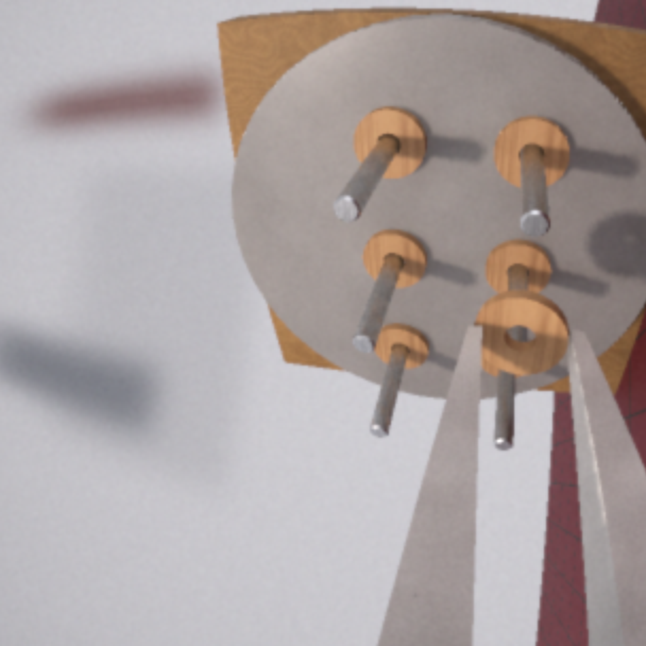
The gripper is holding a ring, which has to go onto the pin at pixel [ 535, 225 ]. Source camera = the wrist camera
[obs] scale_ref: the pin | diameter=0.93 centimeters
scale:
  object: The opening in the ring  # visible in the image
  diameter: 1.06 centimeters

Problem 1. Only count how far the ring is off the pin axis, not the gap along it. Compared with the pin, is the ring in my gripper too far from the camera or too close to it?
It's too far from the camera.
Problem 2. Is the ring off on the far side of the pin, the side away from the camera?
Yes
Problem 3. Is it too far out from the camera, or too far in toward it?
Too far out from the camera, 33.8 mm.
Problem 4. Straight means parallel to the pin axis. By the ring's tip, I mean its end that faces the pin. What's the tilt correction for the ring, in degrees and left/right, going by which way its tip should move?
7.5° left
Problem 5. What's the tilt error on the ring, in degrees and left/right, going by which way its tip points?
7.5° right
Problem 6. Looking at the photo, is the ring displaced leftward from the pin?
Yes
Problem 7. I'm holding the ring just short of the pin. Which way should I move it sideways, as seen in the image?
Right.
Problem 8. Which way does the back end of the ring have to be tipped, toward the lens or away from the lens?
Away from the lens
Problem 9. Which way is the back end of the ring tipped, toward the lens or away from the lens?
Toward the lens
